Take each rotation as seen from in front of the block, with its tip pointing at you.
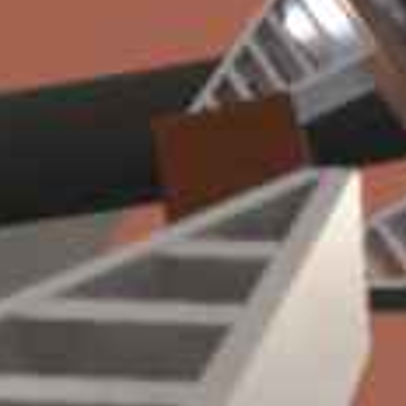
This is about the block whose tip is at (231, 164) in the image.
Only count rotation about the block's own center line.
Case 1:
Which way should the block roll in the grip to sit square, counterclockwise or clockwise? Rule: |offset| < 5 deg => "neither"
counterclockwise
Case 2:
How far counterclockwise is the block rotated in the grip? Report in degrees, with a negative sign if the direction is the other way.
-19
